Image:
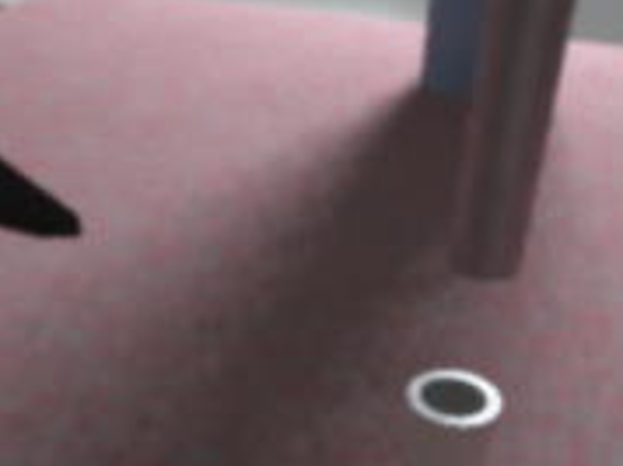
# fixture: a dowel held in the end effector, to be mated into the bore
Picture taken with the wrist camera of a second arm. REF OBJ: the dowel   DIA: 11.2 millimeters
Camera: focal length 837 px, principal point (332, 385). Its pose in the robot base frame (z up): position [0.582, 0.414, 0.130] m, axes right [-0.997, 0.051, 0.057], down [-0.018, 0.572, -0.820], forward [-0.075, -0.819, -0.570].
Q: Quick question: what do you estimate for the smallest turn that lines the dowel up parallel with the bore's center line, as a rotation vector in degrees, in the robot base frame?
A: [0, 0, 0]
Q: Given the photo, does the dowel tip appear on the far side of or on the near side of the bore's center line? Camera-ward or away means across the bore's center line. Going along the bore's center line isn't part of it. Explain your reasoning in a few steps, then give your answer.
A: Leading end at (484, 264), bore at (454, 396)
Gap along the axis ≈ 23.9 mm
Pushed straight in, it lands at (462, 391)
Its miss has a component of 6.5 px to the far side
Scale that way ≈ 3.33 px/mm
Offset = 6.5 / 3.33 = 2.0 mm
Answer: Far side
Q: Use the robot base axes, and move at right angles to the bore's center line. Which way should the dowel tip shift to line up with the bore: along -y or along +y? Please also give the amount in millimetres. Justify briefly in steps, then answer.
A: Move right ≈ -1.2 mm, along [-0.96, 0.27, 0.00]
Move to the far side ≈ -2.0 mm, along [-0.27, -0.96, 0.00]
y: -1.2 × 0.27 + -2.0 × -0.96 = 1.6 mm
Answer: 1.6 mm +y
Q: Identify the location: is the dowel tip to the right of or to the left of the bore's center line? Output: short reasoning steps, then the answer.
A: Leading end at (484, 264), bore at (454, 396)
Gap along the axis ≈ 23.9 mm
Pushed straight in, it lands at (462, 391)
Its miss has a component of 6.9 px right
Scale that way ≈ 5.97 px/mm
Offset = 6.9 / 5.97 = 1.2 mm
Answer: Right
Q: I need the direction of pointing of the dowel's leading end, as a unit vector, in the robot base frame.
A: [0.00, 0.00, -1.00]
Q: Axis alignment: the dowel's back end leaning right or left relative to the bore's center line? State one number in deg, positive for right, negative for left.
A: 0
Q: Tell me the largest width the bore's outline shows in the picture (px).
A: 70
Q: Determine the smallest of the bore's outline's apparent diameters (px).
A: 39
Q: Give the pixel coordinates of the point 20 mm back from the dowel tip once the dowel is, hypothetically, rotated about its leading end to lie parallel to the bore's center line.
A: (507, 136)
